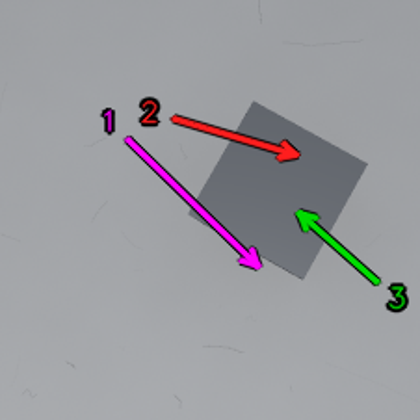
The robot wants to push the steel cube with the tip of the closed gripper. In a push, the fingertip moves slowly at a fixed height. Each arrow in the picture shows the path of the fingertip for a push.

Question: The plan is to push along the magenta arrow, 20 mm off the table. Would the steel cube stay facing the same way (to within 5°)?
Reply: No
